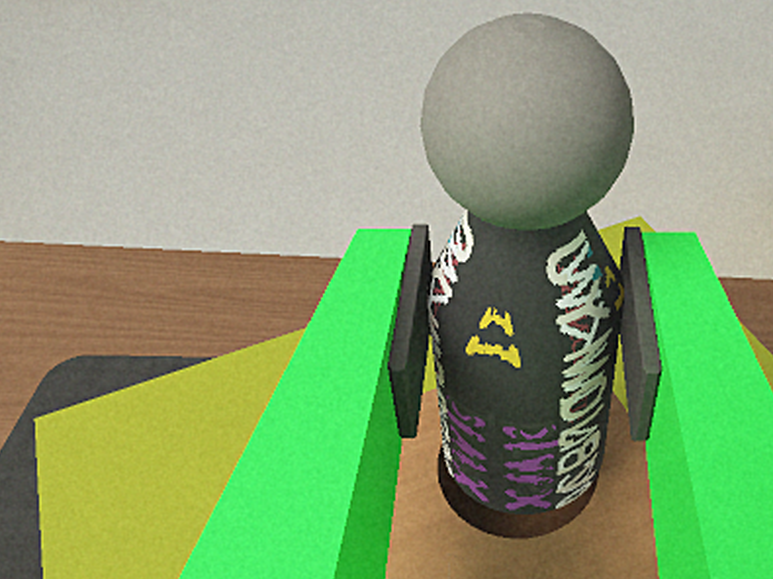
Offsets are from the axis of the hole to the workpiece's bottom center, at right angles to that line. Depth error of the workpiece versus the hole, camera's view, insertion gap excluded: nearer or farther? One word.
farther

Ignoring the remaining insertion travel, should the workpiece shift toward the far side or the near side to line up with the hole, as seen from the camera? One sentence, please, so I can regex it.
It should shift toward the near side.

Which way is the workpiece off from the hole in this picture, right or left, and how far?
Right, 0.9 mm

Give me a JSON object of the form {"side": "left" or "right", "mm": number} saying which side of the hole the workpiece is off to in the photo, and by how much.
{"side": "right", "mm": 0.9}

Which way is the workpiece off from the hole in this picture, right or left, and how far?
Right, 0.9 mm
